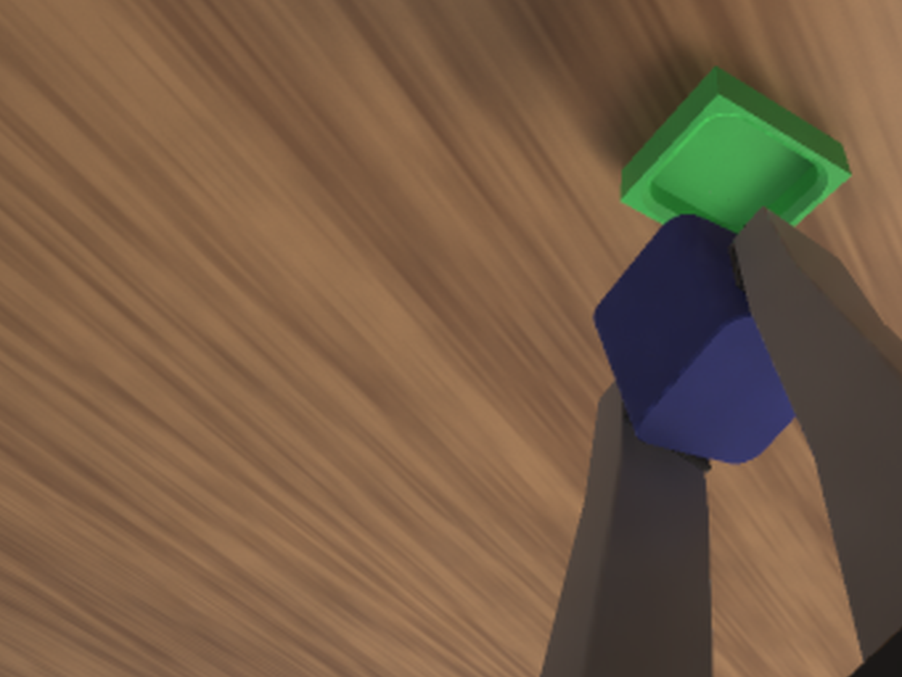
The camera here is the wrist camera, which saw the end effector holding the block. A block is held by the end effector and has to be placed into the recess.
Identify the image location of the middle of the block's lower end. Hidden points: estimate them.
(685, 287)

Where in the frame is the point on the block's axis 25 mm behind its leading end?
(737, 383)

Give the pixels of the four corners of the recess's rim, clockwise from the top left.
(721, 111), (830, 177), (743, 255), (639, 198)

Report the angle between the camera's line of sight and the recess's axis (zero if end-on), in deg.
41°

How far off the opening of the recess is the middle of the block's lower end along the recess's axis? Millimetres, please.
33 mm

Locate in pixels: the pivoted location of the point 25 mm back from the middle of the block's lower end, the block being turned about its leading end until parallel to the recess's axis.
(688, 394)

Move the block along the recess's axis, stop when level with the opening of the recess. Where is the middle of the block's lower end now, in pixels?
(683, 182)

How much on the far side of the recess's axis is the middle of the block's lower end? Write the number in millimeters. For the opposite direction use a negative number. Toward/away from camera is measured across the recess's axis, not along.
-3

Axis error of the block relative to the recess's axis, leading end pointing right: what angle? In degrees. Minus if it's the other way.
-21

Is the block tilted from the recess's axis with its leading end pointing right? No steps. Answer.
no

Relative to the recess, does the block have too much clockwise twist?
Yes.

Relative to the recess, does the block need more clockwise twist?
No.

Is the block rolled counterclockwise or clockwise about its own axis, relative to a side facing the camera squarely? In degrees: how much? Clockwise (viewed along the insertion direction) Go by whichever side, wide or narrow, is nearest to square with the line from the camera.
counterclockwise, 30°
